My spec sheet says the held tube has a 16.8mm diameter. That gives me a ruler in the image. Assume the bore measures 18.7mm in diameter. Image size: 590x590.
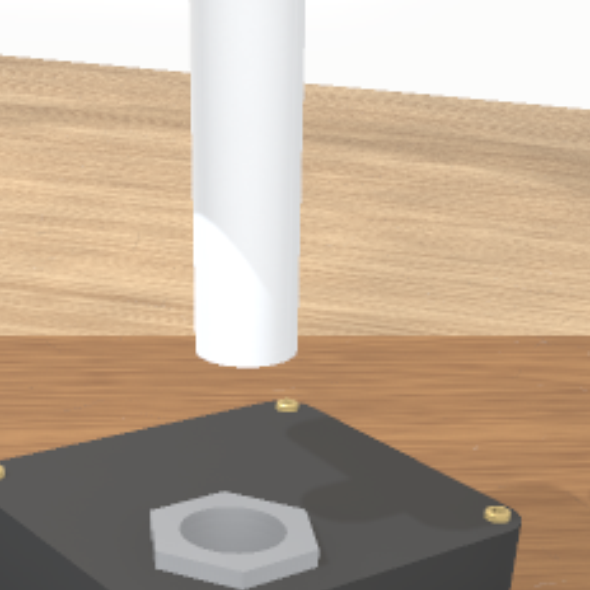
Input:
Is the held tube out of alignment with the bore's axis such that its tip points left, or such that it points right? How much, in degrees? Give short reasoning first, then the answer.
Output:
Tip at (246, 349)
30 mm back along its center line: (246, 156)
If it were straight, that would be at (254, 155)
The difference has a component of 7.4 px left
At about 6.54 px/mm, that's 7.4 / 6.54 = 1.1 mm
Its rear end leans asin(1.1 / 30) = 2° that way, so its tip points right
=> 2° right
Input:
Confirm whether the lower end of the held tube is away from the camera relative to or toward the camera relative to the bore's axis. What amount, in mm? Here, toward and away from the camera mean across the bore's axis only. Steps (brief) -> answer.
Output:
Tip at (246, 349), bore at (233, 529)
Gap along the axis ≈ 29.6 mm
Pushed straight in, it lands at (239, 513)
Its miss has a component of 16.0 px away from the camera
Scale that way ≈ 2.44 px/mm
Offset = 16.0 / 2.44 = 6.6 mm
=> 6.6 mm away
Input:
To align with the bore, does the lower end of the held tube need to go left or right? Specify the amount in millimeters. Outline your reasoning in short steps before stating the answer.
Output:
Tip at (246, 349), bore at (233, 529)
Gap along the axis ≈ 29.6 mm
Pushed straight in, it lands at (239, 513)
Its miss has a component of 5.6 px right
Scale that way ≈ 5.69 px/mm
Offset = 5.6 / 5.69 = 1.0 mm
=> 1.0 mm left
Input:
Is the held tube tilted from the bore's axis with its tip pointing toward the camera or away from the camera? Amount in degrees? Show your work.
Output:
If it were straight, the held tube would be seen about 72° from end-on
It's seen about 71° from end-on
Its rear end leans 72 - 71 = 1° toward the camera, so its tip points away from the camera
=> 1° away
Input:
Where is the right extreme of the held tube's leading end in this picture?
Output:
(296, 349)
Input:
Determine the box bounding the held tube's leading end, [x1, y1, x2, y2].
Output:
[195, 332, 296, 367]
